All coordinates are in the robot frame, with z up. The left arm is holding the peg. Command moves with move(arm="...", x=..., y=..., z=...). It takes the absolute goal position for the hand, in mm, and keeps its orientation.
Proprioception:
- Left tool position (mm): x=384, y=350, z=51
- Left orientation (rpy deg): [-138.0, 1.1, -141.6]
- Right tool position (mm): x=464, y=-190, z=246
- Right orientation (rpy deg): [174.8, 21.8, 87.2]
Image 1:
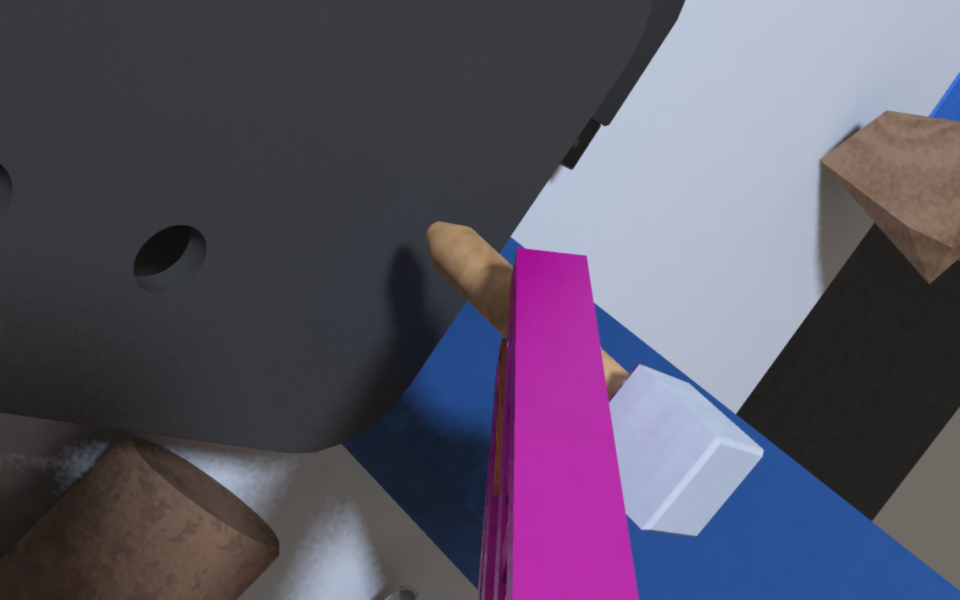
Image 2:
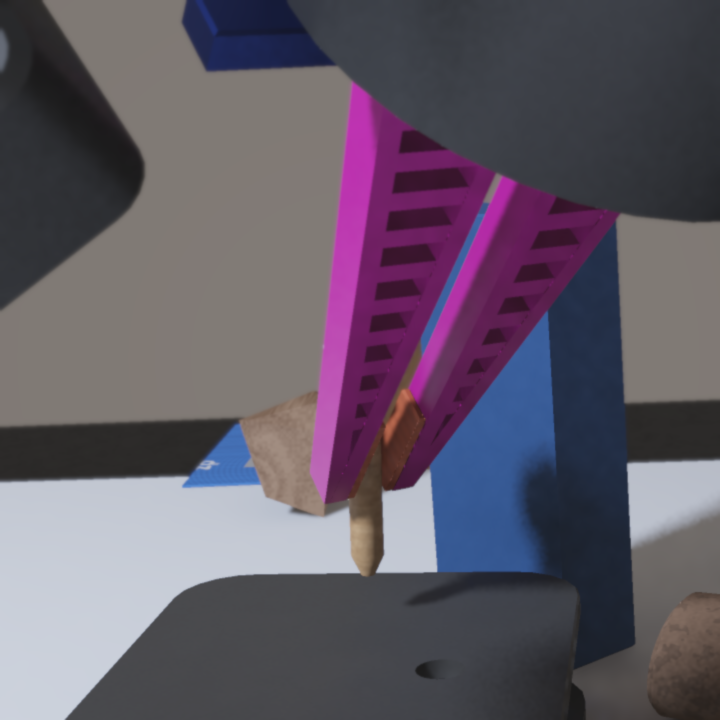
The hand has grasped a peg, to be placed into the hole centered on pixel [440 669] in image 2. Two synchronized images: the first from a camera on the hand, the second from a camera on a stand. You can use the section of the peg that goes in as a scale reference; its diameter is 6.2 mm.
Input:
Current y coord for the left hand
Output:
350

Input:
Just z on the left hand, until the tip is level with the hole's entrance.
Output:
move(arm="left", x=384, y=350, z=42)
